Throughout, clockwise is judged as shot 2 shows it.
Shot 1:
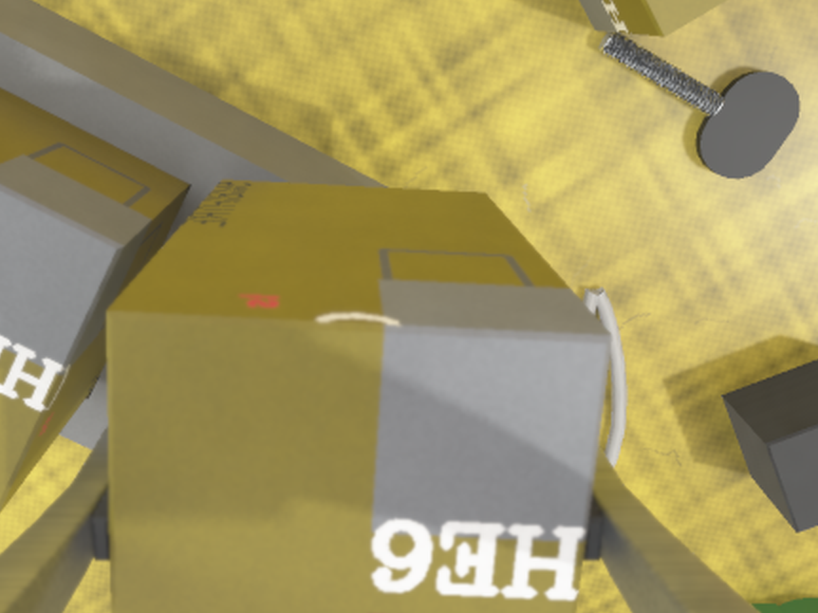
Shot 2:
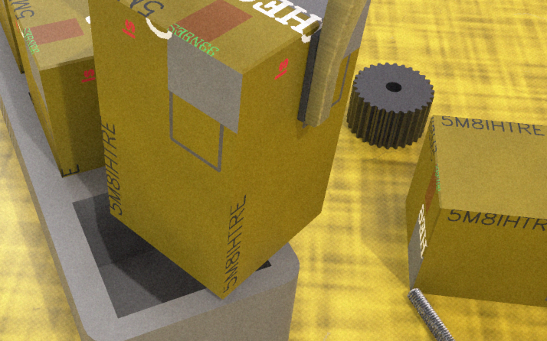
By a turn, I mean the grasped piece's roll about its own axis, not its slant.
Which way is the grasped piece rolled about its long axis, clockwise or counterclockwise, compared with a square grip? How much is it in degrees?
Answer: 3° clockwise
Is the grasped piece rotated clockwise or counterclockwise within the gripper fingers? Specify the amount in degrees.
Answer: 3° clockwise
